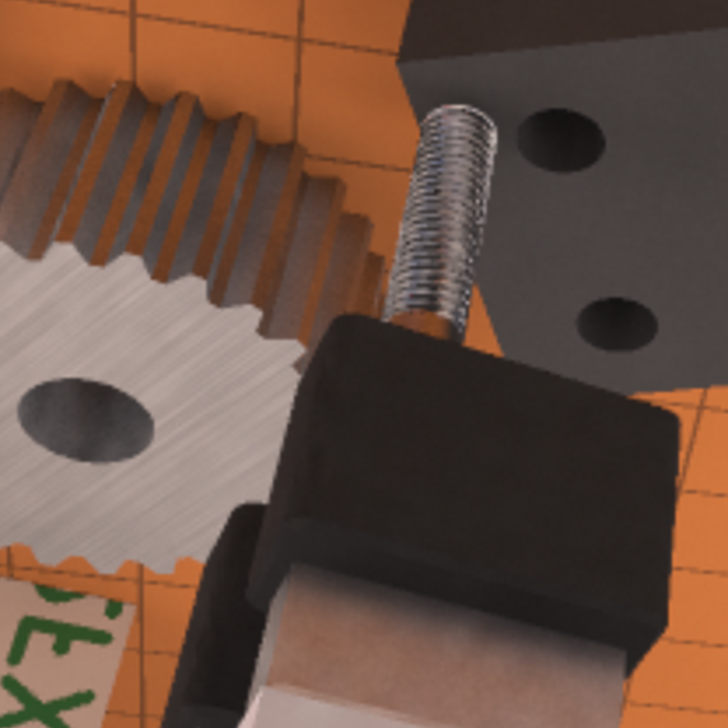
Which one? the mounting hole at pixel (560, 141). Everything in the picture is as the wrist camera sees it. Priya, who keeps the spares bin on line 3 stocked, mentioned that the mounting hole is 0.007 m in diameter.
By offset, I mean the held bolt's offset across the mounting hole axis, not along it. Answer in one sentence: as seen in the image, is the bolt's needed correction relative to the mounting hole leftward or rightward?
Its needed correction is rightward.
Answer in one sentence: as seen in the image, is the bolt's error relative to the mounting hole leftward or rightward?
Its error is leftward.
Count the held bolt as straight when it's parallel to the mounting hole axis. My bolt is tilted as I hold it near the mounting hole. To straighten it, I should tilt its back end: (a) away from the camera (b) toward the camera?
a
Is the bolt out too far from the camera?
No
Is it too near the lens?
Yes
